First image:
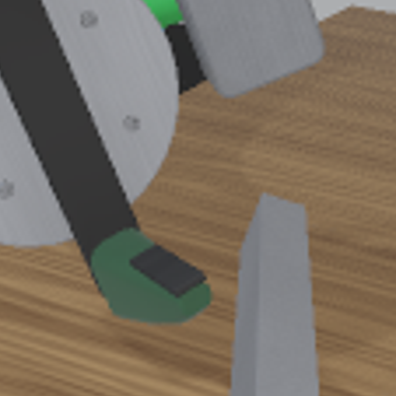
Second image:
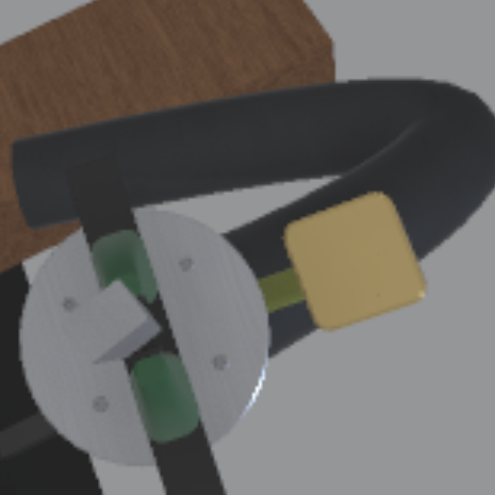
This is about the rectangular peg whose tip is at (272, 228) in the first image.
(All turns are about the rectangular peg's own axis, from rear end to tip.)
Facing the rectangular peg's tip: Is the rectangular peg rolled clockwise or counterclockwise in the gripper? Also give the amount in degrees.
19.4 deg counterclockwise
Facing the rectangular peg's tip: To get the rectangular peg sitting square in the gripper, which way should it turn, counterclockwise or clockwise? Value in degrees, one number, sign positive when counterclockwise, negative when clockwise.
-19.4
